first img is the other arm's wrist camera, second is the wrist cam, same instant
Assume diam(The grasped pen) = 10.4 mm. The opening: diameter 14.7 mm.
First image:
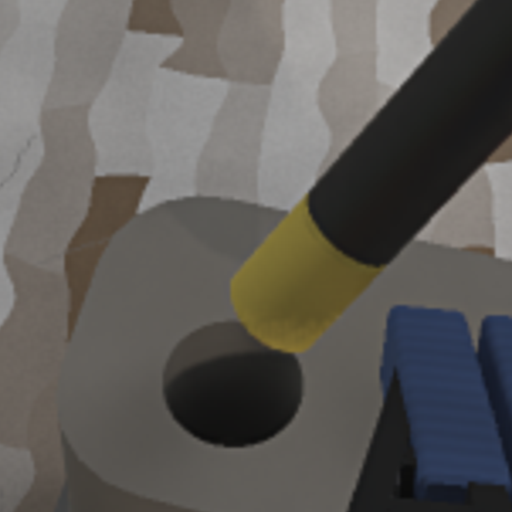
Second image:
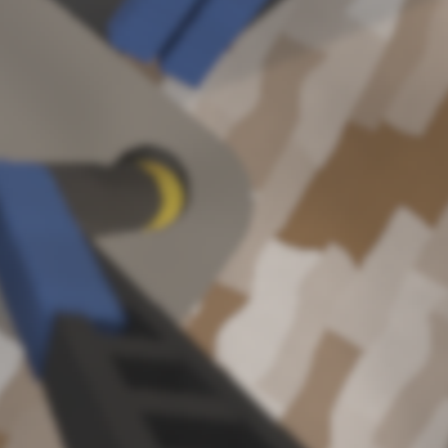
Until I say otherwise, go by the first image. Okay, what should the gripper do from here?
Tilt the grasped pen's tail end 31 degrees to the left and 17 degrees nearer to the camera, pivoting on its leading end. Shift the grasped pen 3.2 mm to the left and 2.6 mm nearer to the camera. Then guide it straight in.

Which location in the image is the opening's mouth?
(233, 382)

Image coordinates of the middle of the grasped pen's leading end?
(267, 316)

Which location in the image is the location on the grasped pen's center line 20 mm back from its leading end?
(384, 187)

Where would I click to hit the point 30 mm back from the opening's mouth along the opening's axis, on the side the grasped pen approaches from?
(239, 218)

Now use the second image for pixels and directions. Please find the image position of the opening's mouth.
(148, 187)

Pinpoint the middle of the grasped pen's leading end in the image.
(148, 195)

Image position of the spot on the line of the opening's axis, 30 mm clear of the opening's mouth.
(234, 198)

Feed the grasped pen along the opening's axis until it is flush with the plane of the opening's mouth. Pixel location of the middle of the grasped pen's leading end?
(125, 192)

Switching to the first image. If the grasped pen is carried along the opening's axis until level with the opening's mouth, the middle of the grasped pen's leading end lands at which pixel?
(264, 362)

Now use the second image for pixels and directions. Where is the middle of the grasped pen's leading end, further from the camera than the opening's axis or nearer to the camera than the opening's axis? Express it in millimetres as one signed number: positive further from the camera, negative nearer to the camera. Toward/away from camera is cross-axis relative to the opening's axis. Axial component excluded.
-3.9

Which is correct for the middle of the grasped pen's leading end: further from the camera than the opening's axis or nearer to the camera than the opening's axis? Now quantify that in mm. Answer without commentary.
3.9 mm nearer
